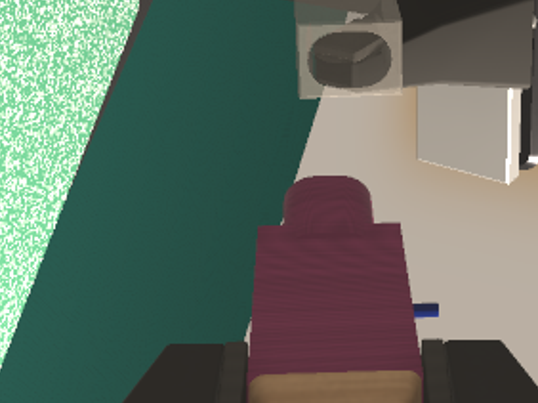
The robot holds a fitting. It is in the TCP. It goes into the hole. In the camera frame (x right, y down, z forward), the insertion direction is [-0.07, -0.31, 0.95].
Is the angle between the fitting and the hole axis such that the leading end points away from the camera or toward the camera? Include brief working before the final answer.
Leading end at (327, 200)
30 mm back along its center line: (333, 351)
If it were straight, that would be at (337, 344)
The difference has a component of 7.1 px away from the camera
At about 8.07 px/mm, that's 7.1 / 8.07 = 0.9 mm
Its tail end leans asin(0.9 / 30) = 2° that way, so its leading end points toward the camera
Answer: toward
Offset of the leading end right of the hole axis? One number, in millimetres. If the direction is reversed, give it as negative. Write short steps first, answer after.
Leading end at (327, 200), hole at (349, 60)
Gap along the axis ≈ 29.5 mm
Pushed straight in, it lands at (320, 106)
Its miss has a component of 33.5 px left
Scale that way ≈ 6.43 px/mm
Offset = 33.5 / 6.43 = 5.2 mm
Answer: -5.2
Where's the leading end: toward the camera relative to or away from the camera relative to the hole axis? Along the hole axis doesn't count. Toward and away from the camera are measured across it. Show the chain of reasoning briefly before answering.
Leading end at (327, 200), hole at (349, 60)
Gap along the axis ≈ 29.5 mm
Pushed straight in, it lands at (320, 106)
Its miss has a component of 42.8 px away from the camera
Scale that way ≈ 5.92 px/mm
Offset = 42.8 / 5.92 = 7.2 mm
Answer: away
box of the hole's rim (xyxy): [307, 31, 391, 88]
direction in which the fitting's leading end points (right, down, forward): [-0.06, -0.34, 0.94]
